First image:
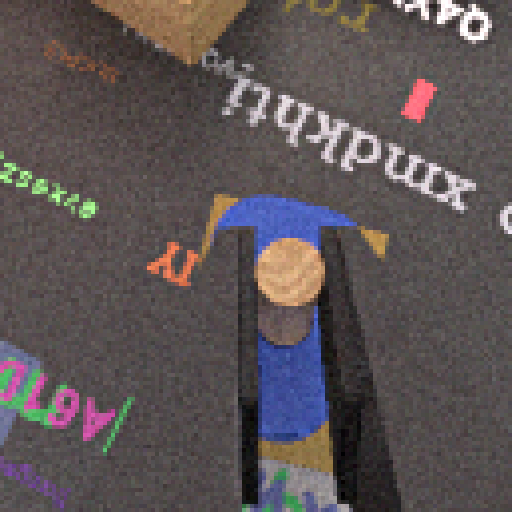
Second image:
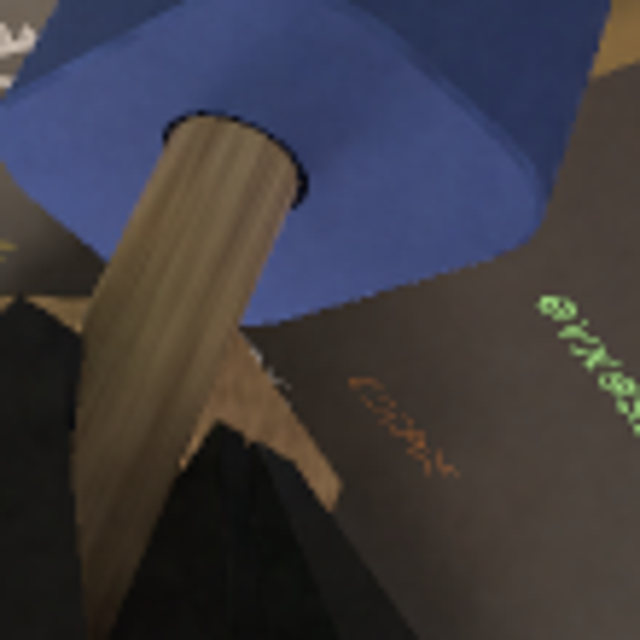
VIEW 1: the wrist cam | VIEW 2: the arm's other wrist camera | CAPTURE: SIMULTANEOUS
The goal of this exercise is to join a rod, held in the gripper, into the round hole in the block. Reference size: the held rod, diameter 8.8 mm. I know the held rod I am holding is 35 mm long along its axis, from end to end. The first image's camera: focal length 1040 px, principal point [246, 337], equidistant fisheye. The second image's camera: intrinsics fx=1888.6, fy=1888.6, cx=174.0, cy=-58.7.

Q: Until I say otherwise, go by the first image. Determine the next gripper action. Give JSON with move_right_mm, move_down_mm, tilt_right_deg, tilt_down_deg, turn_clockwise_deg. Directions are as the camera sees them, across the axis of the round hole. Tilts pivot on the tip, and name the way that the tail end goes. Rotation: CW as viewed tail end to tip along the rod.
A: {"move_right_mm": -0.2, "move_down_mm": -0.3, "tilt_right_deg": 0, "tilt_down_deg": 0, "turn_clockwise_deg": 0}
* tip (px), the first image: [284, 318]
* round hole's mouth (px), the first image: [283, 316]
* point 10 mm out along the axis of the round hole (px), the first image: [284, 305]
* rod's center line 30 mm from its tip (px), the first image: [289, 280]
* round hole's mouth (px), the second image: [234, 164]
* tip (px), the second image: [233, 162]
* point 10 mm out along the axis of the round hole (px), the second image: [176, 289]
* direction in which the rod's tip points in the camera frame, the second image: [0.37, -0.69, 0.62]
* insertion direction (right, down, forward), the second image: [0.37, -0.69, 0.62]
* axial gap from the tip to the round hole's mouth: 0 mm
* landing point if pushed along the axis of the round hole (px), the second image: [234, 160]
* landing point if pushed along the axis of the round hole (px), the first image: [284, 318]
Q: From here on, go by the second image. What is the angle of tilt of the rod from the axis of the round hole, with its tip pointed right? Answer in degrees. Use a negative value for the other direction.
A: -0.4
